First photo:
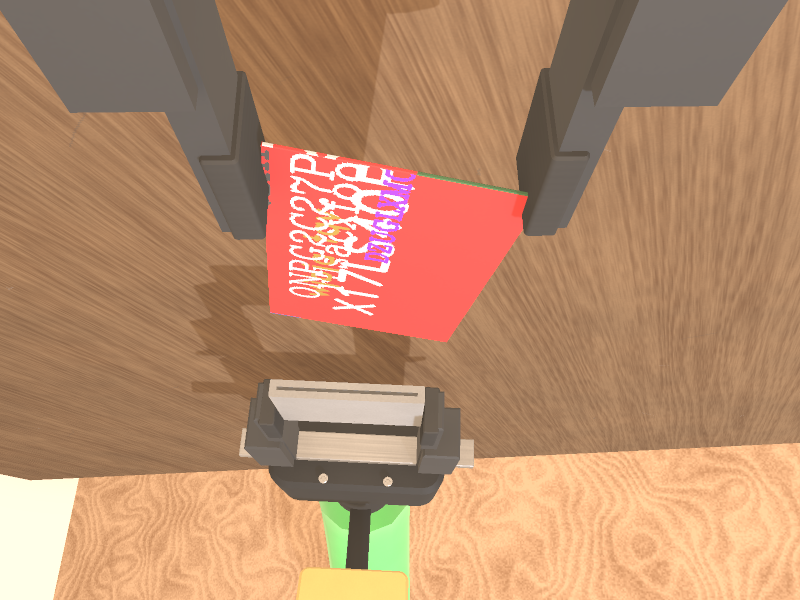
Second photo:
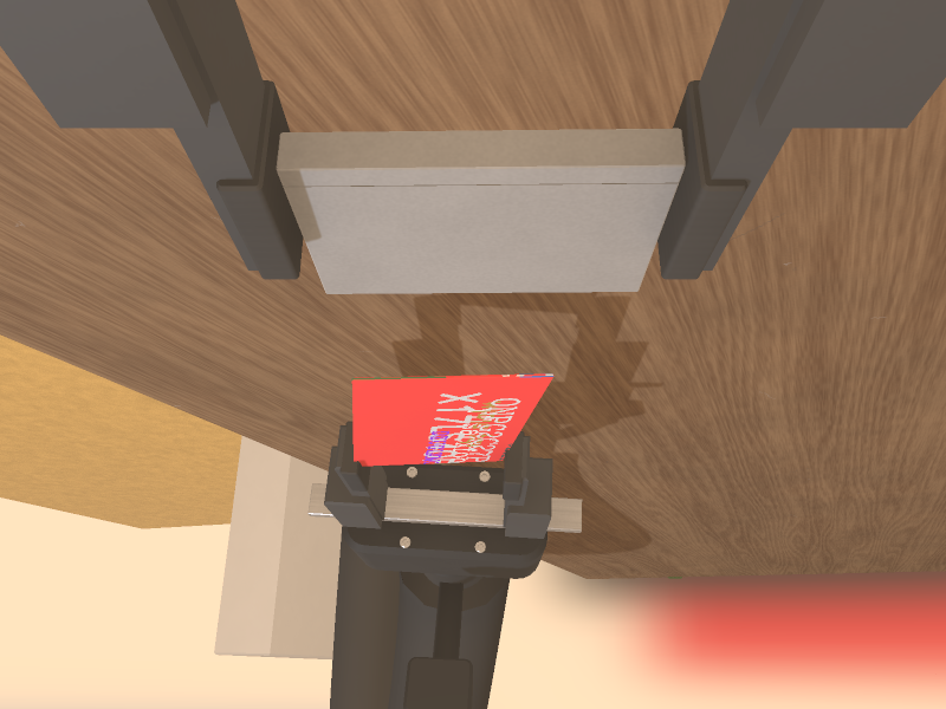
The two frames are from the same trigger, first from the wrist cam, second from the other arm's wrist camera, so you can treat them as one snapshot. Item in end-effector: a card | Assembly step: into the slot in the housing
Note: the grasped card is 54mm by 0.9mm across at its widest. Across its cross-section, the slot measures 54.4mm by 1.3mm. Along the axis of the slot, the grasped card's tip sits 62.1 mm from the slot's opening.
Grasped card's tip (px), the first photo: (359, 326)
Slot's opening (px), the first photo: (347, 391)
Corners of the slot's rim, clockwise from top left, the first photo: (279, 386), (415, 392), (415, 396), (278, 389)
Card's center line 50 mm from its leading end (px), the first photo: (380, 254)
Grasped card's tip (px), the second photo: (454, 376)
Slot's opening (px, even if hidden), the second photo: (481, 277)
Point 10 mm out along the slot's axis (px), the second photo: (482, 300)
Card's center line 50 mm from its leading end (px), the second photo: (437, 433)
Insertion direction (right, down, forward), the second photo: [-0.02, -0.39, -0.92]
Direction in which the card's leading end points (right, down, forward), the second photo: [0.13, -0.39, -0.91]
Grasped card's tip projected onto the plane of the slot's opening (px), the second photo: (443, 261)
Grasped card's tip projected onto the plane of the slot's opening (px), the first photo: (367, 383)
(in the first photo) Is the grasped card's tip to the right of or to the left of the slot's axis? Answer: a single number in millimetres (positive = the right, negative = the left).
+8.1
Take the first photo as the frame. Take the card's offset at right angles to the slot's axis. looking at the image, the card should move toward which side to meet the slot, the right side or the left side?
the left side
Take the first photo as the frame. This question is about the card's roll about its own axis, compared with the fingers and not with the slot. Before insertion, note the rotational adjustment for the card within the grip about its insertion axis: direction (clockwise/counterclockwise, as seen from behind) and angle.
Counterclockwise, 8°
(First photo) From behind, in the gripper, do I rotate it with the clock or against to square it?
against
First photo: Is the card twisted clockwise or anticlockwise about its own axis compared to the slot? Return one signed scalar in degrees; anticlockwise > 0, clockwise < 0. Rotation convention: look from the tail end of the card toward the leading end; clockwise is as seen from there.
-4
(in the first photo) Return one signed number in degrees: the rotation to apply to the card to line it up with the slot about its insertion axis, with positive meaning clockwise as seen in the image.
-4
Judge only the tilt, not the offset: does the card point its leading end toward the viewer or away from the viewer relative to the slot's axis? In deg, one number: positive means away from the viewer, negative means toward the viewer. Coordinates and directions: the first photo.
+2
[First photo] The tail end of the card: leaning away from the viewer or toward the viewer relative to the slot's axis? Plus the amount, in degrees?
Toward, 2 deg
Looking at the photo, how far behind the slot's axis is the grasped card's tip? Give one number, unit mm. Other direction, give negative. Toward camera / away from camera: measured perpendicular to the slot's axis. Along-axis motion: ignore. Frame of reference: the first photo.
+1.6
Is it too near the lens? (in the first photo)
No
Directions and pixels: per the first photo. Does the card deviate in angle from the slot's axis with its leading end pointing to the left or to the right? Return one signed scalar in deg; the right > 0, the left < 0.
-8
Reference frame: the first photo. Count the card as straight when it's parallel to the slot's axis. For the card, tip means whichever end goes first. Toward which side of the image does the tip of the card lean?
Left
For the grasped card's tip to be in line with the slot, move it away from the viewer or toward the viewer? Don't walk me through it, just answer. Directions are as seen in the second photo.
Toward
